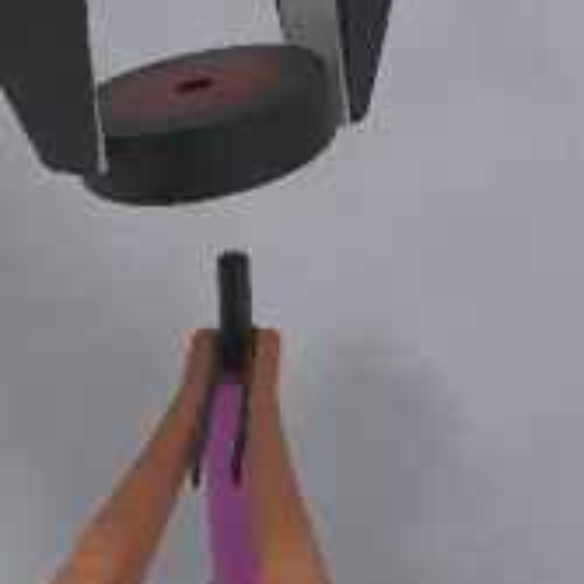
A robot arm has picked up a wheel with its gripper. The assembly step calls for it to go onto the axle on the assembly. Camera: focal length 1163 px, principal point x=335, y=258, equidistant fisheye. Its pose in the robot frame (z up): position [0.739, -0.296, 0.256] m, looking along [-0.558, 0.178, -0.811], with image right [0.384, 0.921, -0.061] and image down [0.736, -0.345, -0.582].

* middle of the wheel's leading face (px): x=209, y=153
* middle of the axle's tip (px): x=233, y=252
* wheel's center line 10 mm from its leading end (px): x=196, y=92
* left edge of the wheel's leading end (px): x=83, y=178
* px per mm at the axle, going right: 6.5
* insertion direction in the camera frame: [0.00, 0.93, 0.36]
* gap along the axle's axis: 14 mm
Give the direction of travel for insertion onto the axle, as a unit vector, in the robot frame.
[0.49, -0.26, -0.84]
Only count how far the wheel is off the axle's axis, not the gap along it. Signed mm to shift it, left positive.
-3 mm
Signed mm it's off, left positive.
3 mm
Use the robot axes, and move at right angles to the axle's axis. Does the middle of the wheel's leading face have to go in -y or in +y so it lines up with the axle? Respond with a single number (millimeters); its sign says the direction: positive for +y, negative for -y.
2
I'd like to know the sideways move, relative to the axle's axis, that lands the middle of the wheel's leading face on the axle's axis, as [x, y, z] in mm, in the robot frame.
[6.4, 1.7, 3.2]
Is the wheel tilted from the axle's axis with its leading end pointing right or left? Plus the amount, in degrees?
right, 10°
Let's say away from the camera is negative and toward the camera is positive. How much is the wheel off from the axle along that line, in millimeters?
-7 mm
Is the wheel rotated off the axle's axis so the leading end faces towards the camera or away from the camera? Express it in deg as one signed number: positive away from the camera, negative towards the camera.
4
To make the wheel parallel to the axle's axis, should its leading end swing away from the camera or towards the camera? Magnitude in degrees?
towards, 4°
